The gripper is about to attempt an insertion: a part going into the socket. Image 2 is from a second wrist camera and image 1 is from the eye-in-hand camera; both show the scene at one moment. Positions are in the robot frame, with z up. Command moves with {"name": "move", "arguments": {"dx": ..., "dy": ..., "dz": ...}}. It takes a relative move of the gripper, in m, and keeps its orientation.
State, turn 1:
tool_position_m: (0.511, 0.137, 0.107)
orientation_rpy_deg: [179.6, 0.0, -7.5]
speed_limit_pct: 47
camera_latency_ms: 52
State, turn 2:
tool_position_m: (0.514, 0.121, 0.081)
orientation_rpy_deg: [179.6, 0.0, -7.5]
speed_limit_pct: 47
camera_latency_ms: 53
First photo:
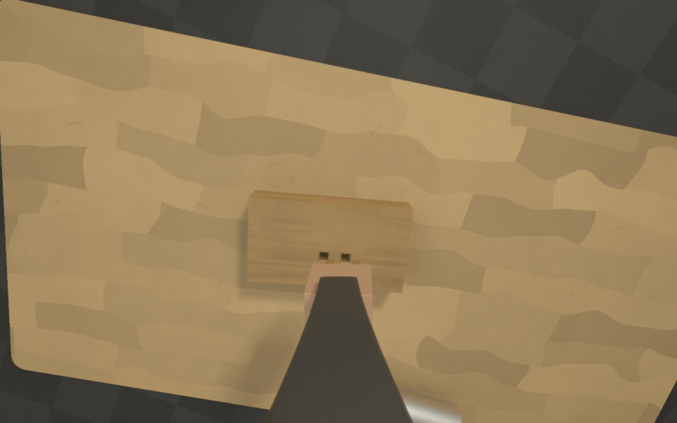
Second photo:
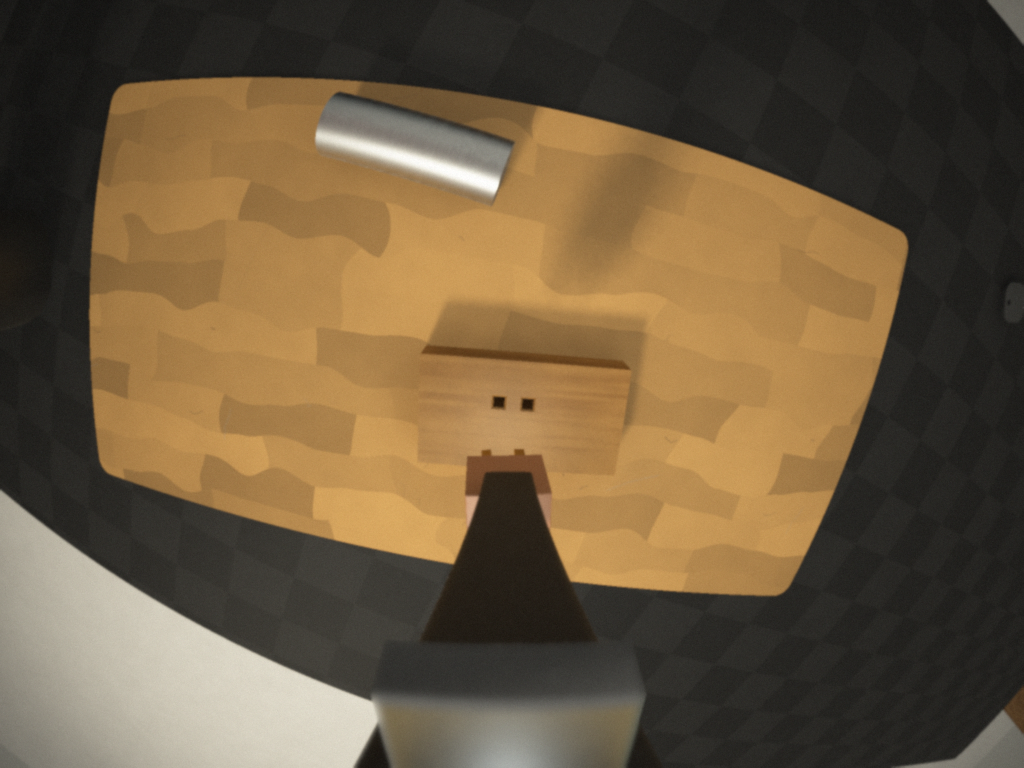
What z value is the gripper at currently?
0.081 m
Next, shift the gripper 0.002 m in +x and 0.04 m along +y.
{"name": "move", "arguments": {"dx": 0.002, "dy": 0.040, "dz": 0.000}}
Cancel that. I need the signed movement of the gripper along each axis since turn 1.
(0.003, -0.016, -0.026)
